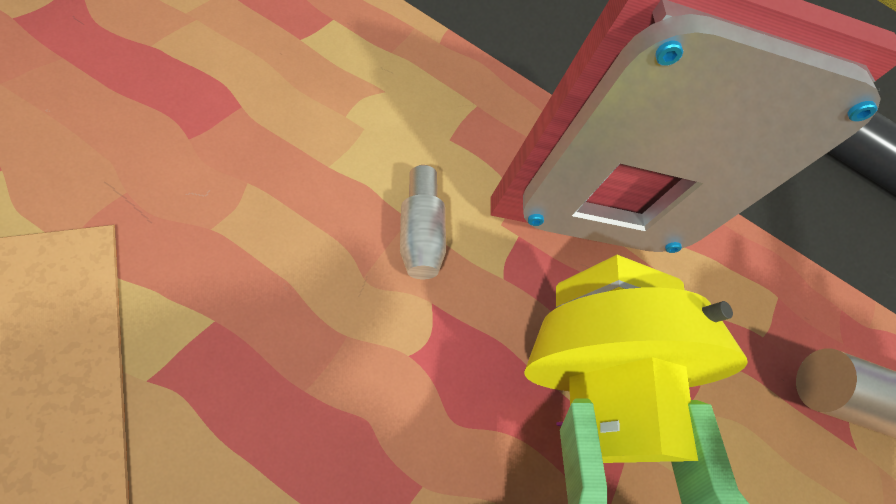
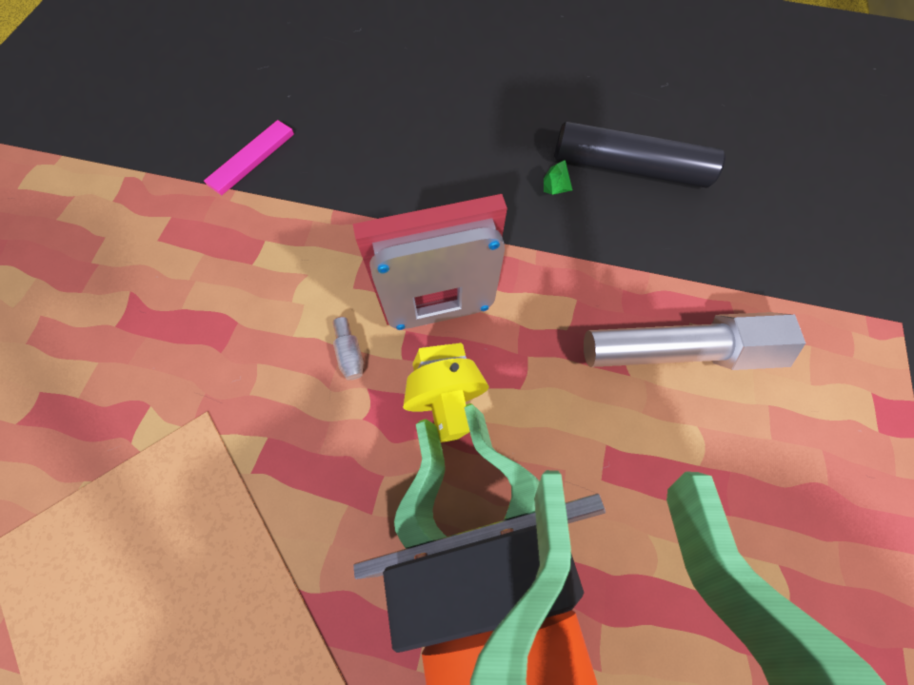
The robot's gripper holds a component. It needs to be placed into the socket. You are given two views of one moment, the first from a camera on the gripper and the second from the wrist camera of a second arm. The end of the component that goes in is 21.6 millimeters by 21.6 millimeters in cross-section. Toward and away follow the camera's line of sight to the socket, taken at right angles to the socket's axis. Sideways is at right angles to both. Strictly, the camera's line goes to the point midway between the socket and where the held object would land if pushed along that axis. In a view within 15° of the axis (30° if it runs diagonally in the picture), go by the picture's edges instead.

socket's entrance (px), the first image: (633, 200)
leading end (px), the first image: (617, 280)
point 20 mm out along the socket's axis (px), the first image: (645, 264)
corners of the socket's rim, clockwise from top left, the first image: (620, 166), (697, 184), (644, 228), (576, 214)
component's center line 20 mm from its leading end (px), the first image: (622, 358)
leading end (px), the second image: (436, 352)
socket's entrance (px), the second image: (438, 303)
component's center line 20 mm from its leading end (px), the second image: (444, 391)
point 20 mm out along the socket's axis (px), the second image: (447, 339)
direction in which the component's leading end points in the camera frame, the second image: [-0.21, -0.93, 0.30]
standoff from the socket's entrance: 24.5 mm
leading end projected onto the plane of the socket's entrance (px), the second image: (425, 309)
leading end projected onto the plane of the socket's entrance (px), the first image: (605, 202)
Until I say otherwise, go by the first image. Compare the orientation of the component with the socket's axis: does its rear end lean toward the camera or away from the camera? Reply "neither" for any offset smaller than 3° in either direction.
neither
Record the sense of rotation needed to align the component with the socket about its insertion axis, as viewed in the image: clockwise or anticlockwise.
anticlockwise
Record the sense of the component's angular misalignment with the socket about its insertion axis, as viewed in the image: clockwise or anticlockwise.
clockwise
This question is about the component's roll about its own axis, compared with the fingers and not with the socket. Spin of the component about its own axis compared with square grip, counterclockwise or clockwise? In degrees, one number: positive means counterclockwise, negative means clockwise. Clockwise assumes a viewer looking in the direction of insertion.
-30
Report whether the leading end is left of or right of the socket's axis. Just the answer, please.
left
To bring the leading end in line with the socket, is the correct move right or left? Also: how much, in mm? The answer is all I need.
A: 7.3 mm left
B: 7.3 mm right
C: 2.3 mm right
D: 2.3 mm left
B
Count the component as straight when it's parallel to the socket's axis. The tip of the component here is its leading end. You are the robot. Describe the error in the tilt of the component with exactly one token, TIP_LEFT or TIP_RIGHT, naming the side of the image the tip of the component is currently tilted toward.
TIP_RIGHT
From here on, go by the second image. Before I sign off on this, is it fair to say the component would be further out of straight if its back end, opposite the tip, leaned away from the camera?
Yes
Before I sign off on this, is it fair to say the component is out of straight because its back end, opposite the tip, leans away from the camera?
Yes
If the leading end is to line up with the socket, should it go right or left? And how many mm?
7.0 mm right
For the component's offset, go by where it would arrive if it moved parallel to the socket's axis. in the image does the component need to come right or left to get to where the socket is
right
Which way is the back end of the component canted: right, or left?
It's canted left.
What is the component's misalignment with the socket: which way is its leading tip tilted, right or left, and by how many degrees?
Right, 2 degrees
